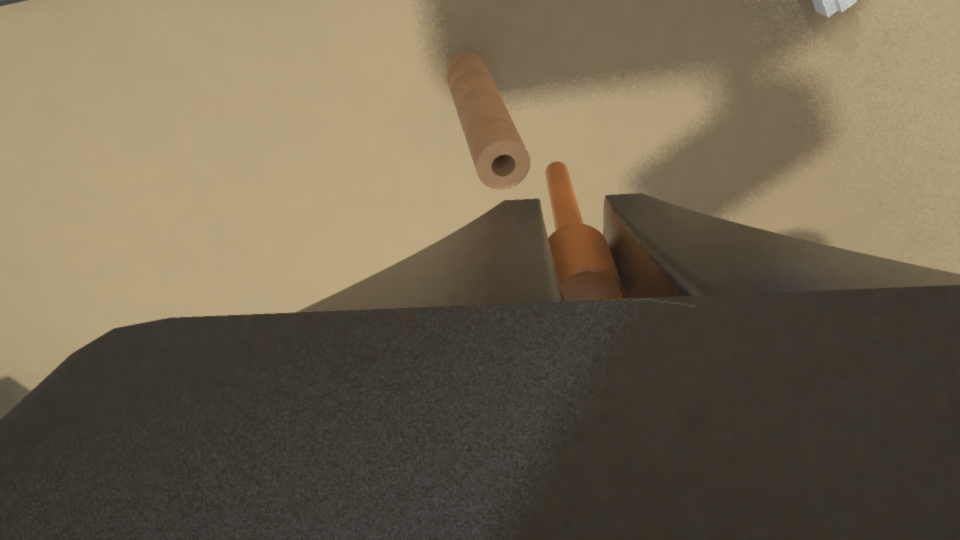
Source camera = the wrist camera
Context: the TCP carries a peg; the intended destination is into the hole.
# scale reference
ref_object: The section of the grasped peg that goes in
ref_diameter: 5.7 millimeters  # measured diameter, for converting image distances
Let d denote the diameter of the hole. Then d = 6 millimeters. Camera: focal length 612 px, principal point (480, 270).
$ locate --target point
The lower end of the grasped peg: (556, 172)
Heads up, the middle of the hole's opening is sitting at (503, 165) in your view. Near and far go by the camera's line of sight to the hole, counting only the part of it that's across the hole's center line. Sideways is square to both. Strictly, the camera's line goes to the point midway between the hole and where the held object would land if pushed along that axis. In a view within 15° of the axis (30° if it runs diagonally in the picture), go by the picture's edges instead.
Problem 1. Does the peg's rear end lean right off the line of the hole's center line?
no
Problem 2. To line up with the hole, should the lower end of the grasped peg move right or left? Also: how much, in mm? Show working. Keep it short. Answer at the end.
Tip at (556, 172), hole at (503, 165)
Gap along the axis ≈ 2.3 mm
Pushed straight in, it lands at (554, 168)
Its miss has a component of 44.9 px right
Scale that way ≈ 4.09 px/mm
Offset = 44.9 / 4.09 = 11.0 mm
So: left, 11.0 mm
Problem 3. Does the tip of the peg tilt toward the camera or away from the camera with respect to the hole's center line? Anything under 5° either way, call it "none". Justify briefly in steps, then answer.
Tip at (556, 172)
50 mm back along its center line: (578, 265)
If it were straight, that would be at (627, 304)
The difference has a component of 49.2 px toward the camera
At about 4.05 px/mm, that's 49.2 / 4.05 = 12.1 mm
Its rear end leans asin(12.1 / 50) = 14° that way, so its tip points away from the camera
So: away
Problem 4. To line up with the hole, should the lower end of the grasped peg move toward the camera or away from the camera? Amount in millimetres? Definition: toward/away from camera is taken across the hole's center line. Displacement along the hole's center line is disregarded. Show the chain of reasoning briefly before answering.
Tip at (556, 172), hole at (503, 165)
Gap along the axis ≈ 2.3 mm
Pushed straight in, it lands at (554, 168)
Its miss has a component of 24.6 px away from the camera
Scale that way ≈ 3.48 px/mm
Offset = 24.6 / 3.48 = 7.1 mm
So: toward, 7.1 mm
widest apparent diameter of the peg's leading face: 23 px
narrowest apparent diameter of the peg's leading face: 22 px
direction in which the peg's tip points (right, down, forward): [0.04, -0.46, 0.89]
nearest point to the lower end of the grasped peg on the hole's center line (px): (505, 170)
